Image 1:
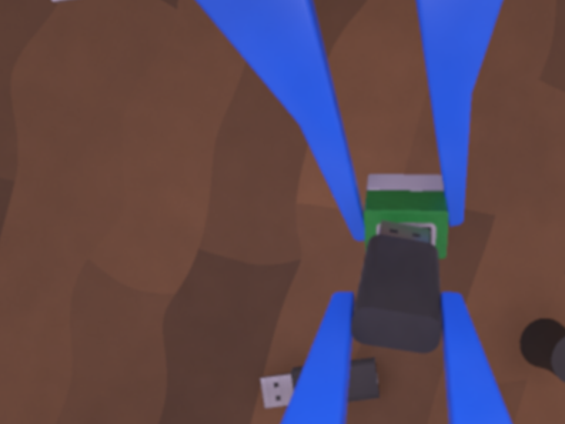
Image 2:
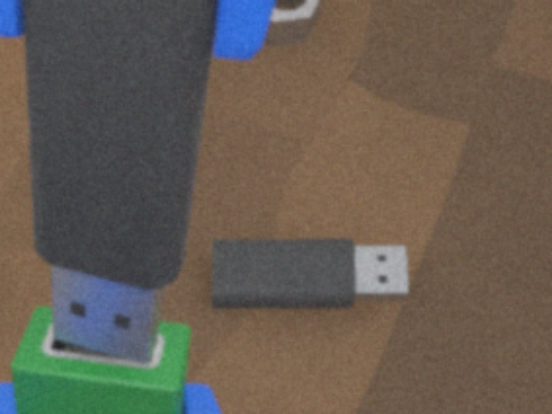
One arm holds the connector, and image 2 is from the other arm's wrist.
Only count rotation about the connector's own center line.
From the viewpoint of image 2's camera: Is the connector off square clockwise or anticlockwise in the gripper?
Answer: clockwise
